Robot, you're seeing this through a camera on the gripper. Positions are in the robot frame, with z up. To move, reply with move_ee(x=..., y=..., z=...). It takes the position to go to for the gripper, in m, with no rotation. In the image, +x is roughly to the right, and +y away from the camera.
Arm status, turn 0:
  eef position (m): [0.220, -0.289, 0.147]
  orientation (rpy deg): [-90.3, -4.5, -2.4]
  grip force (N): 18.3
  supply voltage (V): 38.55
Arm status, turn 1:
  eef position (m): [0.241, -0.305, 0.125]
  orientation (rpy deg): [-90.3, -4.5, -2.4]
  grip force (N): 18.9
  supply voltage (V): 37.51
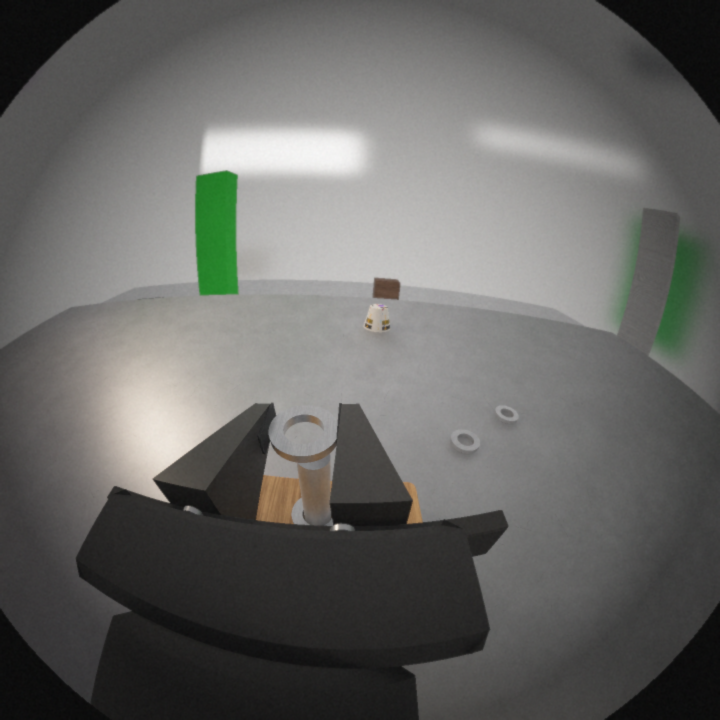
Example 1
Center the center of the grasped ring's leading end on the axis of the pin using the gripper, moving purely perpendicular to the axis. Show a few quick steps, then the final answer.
Now at [0.241, -0.305, 0.125]
Move by [0.003, -0.003, 0.000]
x: 0.241 + 0.003 = 0.244
y: -0.305 - 0.003 = -0.308
z: 0.125 + 0.000 = 0.125
Answer: move_ee(x=0.244, y=-0.308, z=0.125)
